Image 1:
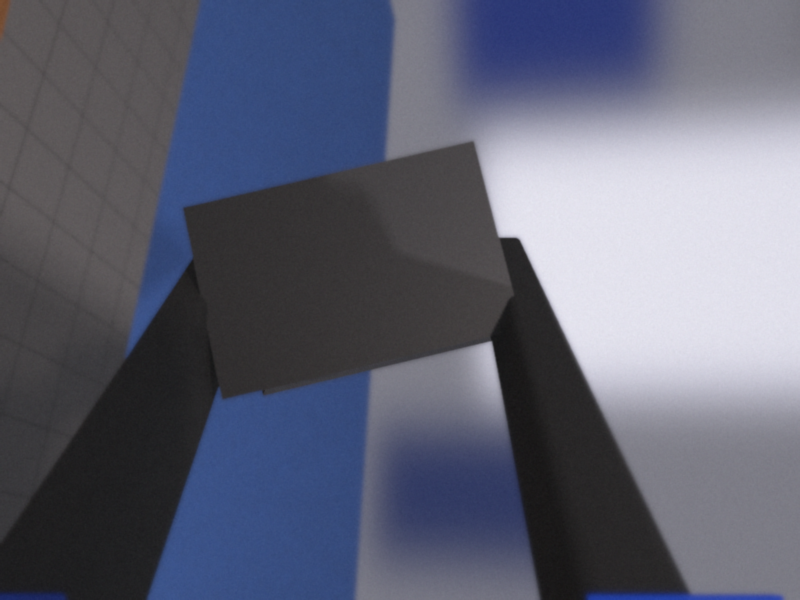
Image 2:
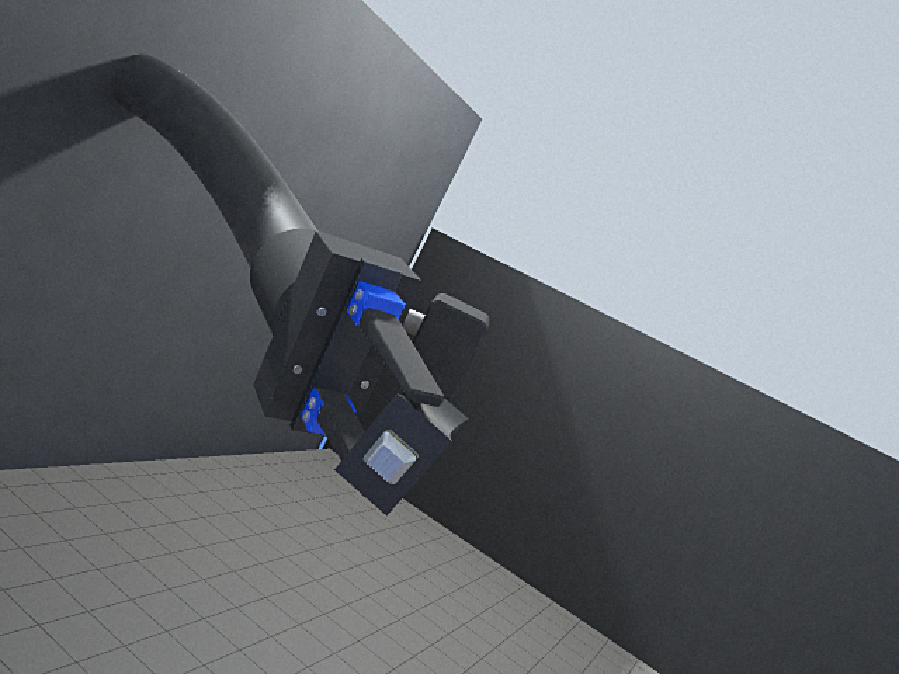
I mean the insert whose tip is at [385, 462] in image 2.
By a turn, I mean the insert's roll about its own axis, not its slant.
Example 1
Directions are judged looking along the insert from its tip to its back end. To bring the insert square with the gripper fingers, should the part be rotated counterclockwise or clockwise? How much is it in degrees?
Counterclockwise, 13°
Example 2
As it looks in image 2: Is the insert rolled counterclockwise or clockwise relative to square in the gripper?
Clockwise
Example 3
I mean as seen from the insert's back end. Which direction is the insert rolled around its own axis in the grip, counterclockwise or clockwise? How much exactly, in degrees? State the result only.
Counterclockwise, 13°
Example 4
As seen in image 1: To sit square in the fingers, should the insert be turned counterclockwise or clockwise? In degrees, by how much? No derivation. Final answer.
Clockwise, 13°
